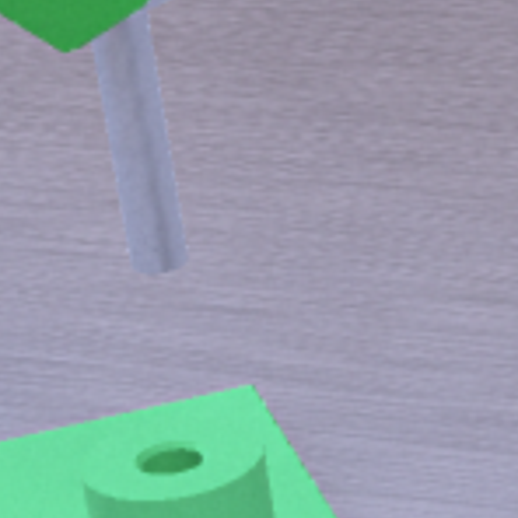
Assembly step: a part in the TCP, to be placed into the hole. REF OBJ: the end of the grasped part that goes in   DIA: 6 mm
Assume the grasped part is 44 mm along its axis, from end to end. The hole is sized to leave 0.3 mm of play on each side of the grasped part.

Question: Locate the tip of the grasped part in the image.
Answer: [159, 261]
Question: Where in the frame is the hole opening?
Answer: [171, 457]
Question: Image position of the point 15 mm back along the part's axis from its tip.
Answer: [137, 130]
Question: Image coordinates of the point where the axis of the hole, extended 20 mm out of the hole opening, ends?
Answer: [142, 287]
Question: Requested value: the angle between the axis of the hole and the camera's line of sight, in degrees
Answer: 64
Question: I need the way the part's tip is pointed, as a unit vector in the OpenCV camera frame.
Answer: [0.07, 0.85, 0.52]
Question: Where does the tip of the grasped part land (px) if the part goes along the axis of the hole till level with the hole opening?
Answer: [190, 442]
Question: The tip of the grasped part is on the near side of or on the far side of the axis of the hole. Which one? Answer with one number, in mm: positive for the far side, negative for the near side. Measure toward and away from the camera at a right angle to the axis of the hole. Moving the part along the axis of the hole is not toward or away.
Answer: 3.0
